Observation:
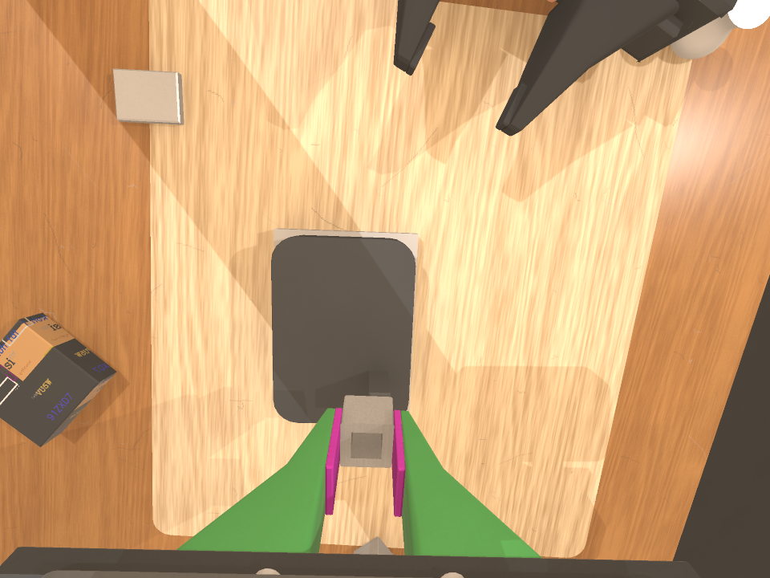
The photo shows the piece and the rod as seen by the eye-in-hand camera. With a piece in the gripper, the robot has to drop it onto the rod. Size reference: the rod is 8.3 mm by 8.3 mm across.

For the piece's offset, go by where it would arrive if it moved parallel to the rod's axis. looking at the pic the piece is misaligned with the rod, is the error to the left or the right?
to the left

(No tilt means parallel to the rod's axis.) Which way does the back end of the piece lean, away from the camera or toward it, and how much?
Away from the camera, 7 degrees.

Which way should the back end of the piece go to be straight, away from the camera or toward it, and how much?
Toward the camera, 7 degrees.
